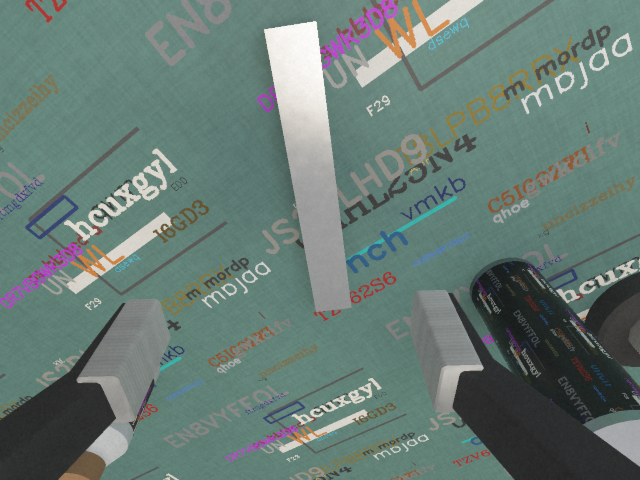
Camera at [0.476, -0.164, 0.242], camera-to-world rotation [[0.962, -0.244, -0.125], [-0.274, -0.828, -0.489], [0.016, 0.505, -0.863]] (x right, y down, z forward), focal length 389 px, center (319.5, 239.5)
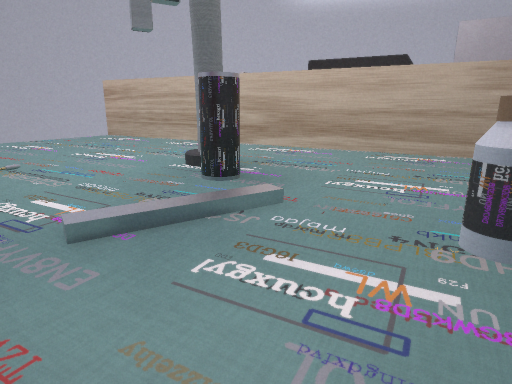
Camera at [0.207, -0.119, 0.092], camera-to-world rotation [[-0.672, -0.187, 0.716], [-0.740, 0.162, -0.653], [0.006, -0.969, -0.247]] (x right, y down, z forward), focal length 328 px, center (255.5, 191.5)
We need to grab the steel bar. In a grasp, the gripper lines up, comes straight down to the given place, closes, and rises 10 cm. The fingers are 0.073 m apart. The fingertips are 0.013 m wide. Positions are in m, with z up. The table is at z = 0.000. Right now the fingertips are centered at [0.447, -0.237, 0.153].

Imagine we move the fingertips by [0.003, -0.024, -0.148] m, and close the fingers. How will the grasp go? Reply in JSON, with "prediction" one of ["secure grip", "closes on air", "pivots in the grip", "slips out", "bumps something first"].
{"prediction": "secure grip"}
